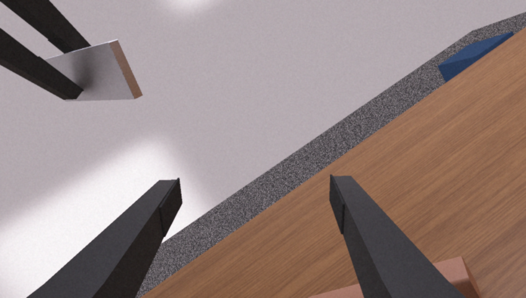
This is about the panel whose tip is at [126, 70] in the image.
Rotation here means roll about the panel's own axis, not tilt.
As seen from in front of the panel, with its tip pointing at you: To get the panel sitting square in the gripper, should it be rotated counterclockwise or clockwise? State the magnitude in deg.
27 degrees counterclockwise

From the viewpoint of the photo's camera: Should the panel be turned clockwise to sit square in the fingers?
No
